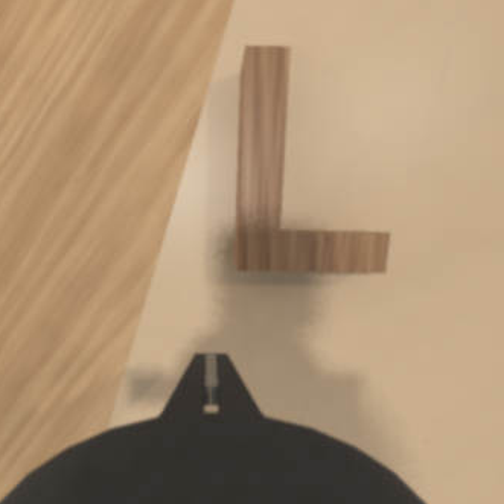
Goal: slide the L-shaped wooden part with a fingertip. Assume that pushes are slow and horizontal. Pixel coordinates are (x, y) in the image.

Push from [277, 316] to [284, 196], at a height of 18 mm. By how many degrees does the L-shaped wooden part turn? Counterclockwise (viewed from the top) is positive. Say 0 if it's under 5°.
0
